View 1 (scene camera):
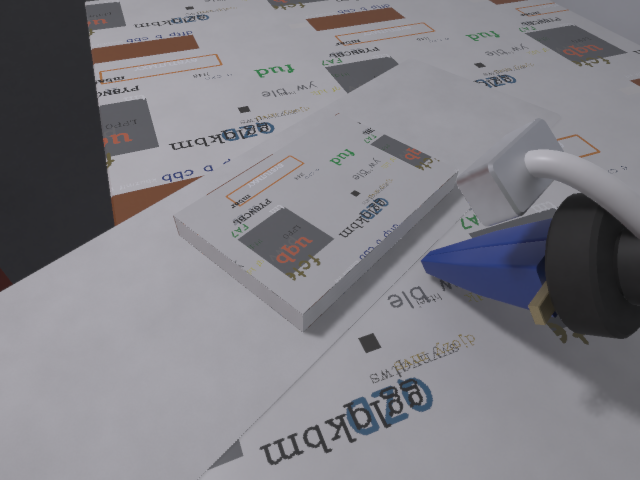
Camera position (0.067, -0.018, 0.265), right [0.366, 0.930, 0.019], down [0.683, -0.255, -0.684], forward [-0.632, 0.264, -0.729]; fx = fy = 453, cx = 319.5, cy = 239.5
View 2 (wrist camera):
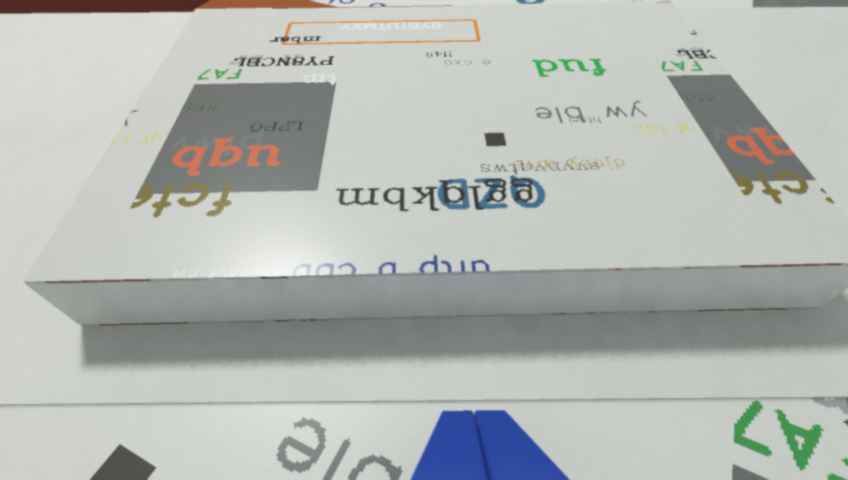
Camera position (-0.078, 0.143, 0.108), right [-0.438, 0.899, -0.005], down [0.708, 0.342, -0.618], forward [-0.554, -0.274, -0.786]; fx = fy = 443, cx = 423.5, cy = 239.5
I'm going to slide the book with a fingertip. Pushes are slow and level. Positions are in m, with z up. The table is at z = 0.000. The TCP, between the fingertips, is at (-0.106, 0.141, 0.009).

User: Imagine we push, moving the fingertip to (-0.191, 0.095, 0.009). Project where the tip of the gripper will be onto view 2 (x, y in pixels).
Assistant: (441, 136)

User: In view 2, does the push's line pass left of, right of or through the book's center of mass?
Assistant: Through it

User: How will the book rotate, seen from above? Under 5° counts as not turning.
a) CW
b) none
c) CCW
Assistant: b
